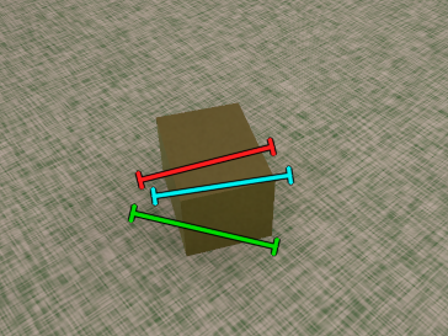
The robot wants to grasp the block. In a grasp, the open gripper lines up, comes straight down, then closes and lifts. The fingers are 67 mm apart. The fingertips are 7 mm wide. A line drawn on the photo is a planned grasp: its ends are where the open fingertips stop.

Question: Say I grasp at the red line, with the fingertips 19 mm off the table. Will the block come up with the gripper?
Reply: Yes
